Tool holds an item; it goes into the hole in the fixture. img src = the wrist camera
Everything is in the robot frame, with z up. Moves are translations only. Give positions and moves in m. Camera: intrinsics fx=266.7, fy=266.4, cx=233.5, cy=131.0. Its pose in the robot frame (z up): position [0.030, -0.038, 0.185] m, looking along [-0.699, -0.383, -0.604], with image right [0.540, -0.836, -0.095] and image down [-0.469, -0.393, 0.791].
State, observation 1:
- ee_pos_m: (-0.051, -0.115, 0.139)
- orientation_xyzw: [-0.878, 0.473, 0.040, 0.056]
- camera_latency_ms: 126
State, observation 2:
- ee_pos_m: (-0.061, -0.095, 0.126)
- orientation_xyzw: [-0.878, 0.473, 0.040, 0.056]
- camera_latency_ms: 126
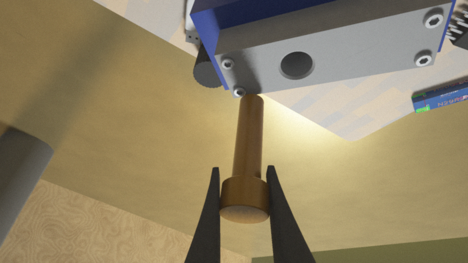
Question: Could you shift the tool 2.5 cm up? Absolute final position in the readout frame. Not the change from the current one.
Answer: (-0.061, -0.095, 0.151)
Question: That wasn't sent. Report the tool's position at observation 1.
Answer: (-0.051, -0.115, 0.139)
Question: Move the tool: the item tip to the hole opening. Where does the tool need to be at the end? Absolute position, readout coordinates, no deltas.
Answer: (-0.030, -0.100, 0.123)
